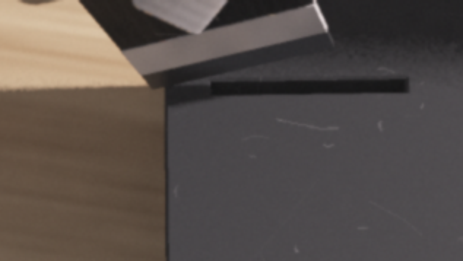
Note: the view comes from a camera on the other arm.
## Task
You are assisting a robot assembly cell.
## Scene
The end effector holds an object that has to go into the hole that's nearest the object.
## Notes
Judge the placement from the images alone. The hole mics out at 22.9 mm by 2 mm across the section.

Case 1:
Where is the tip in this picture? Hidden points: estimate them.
[241, 66]
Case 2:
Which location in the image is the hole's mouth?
[308, 85]
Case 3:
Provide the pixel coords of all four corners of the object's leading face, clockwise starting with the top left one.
[153, 83], [331, 42], [332, 48], [154, 89]
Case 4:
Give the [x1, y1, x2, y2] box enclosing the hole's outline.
[210, 77, 407, 94]
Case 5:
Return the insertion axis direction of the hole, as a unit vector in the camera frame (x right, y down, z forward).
[-0.03, 0.35, 0.93]
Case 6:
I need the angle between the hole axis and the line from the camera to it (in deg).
36 degrees
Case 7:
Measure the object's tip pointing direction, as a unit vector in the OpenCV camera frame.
[0.25, 0.15, 0.96]
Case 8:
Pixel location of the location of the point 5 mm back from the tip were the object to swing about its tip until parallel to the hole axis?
[241, 38]
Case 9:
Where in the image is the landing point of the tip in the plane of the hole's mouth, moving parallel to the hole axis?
[241, 84]
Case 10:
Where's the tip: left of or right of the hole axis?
Left
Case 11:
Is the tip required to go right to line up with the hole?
Yes
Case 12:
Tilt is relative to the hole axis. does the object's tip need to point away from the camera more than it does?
no
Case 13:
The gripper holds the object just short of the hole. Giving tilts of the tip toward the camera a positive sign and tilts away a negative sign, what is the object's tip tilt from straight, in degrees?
-12°
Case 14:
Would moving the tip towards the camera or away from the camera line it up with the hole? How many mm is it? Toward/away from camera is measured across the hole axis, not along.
Away, 0.3 mm
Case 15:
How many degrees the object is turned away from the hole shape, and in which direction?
3° counterclockwise
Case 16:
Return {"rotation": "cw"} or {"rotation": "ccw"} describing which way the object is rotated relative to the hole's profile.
{"rotation": "ccw"}
